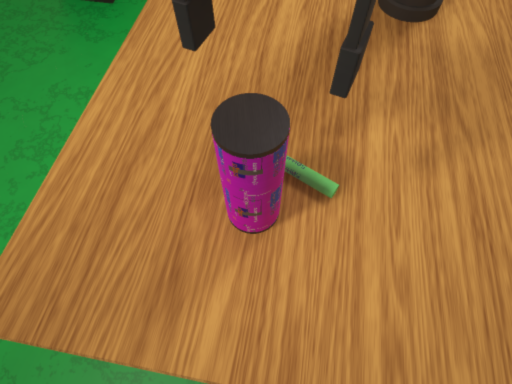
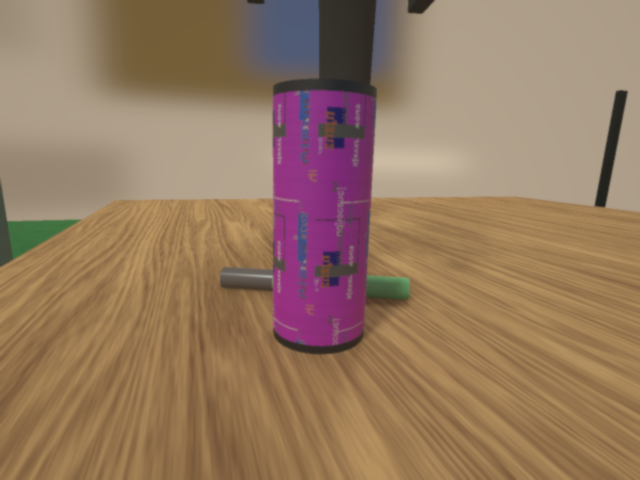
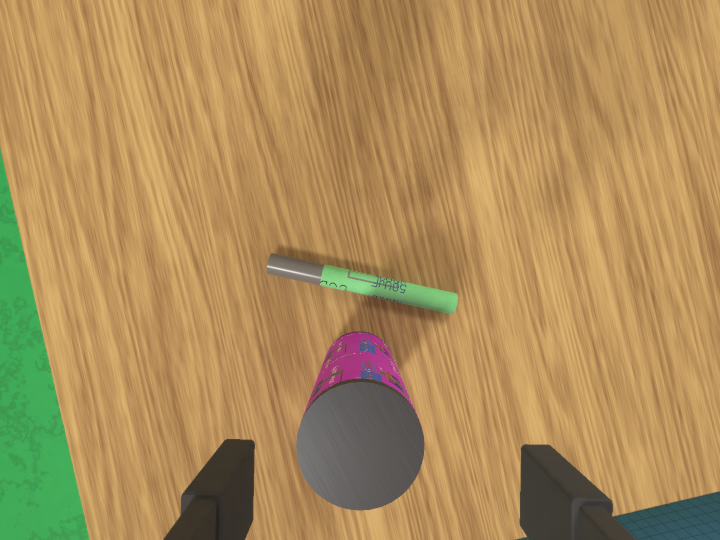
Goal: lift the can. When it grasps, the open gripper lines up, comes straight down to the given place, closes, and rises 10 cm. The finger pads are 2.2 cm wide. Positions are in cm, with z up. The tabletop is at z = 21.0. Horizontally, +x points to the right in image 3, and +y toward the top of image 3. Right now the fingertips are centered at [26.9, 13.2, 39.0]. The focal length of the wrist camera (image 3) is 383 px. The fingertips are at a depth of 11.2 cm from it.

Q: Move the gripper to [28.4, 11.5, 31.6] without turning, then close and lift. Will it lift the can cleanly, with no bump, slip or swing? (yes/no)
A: no
